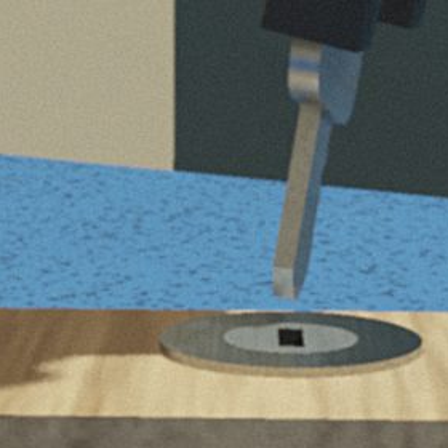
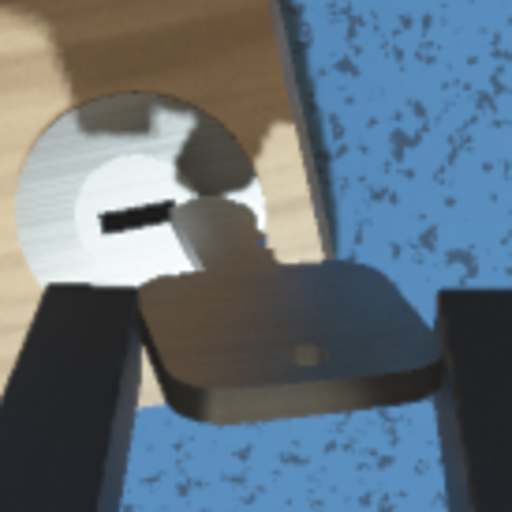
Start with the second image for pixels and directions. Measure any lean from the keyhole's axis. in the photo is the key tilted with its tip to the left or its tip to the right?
left

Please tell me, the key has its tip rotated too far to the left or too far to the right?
Too far to the left.

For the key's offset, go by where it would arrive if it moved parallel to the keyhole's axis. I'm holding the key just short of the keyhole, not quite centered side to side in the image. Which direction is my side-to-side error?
Rightward.

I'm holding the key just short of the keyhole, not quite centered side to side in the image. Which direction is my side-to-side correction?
Leftward.

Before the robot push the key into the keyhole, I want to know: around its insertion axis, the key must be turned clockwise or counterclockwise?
Counterclockwise

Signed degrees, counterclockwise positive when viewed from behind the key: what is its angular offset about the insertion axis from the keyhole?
-13

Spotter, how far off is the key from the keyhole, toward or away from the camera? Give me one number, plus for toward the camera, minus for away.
+4.7 mm
